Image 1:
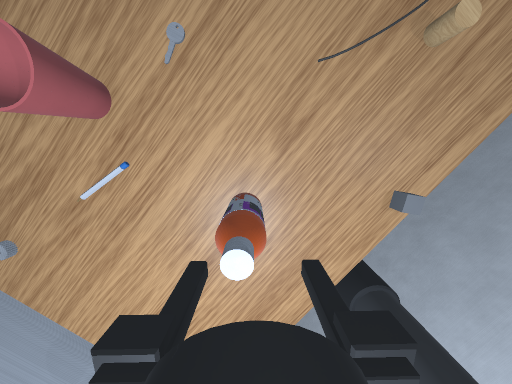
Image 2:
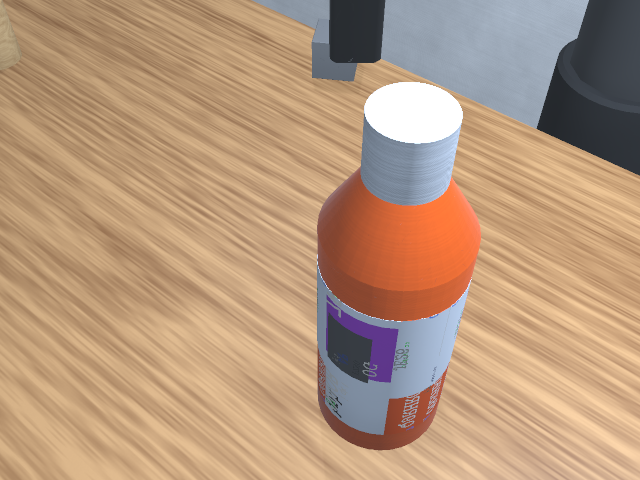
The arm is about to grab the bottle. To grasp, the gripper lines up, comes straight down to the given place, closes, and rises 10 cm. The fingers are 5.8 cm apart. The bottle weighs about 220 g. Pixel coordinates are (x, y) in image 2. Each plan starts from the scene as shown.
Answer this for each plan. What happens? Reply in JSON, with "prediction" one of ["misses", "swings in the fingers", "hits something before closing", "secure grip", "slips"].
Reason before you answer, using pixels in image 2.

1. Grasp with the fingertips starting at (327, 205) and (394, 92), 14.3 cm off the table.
Way in: clear.
The fingers overlap it by 1.9 cm from their tips.
They meet a corner or a slope.
That's too steep for friction to hold.
Answer: {"prediction": "slips"}

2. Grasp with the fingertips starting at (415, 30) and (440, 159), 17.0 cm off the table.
Way in: clear.
Between the pads: nothing. They close 0.9 cm short of it.
Answer: {"prediction": "misses"}

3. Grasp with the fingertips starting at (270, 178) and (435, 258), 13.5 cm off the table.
Way in: clear.
Between the pads: nothing. They close 0.4 cm to the side of it.
Answer: {"prediction": "misses"}
